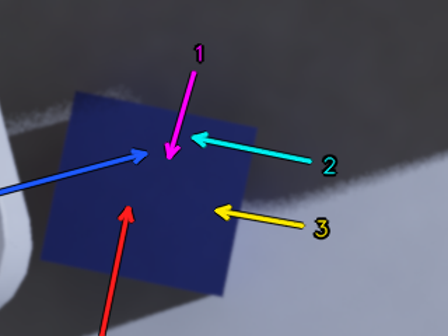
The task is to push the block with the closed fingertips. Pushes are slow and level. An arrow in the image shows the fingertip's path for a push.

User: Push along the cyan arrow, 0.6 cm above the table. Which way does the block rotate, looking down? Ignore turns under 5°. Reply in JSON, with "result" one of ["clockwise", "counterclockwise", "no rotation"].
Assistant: {"result": "counterclockwise"}
